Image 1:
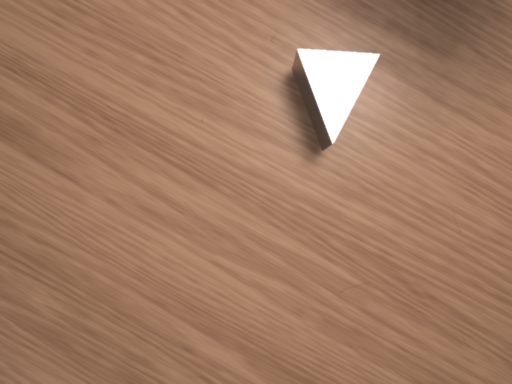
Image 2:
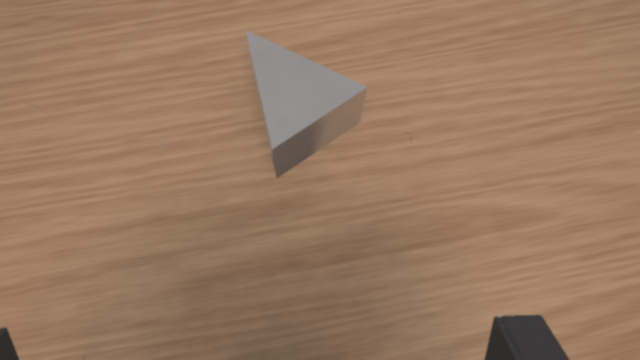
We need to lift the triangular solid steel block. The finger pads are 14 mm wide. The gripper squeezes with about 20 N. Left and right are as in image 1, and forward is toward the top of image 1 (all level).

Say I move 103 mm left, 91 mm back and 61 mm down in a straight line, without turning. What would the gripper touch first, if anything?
Nothing
